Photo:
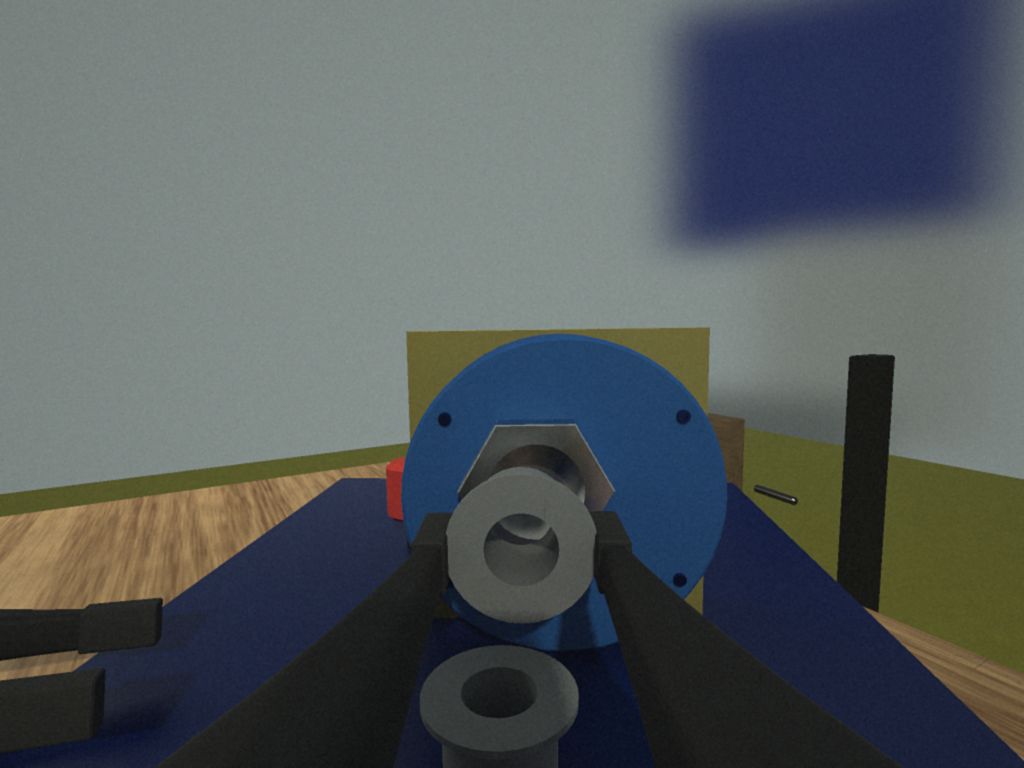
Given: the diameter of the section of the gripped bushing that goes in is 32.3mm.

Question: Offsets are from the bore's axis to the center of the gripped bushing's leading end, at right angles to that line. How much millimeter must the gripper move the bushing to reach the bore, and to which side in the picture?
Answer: 5.7 mm to the right
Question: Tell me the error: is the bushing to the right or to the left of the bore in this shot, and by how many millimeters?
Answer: To the left, 5.7 millimeters
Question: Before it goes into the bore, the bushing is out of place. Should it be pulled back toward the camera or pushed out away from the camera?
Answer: Pulled back
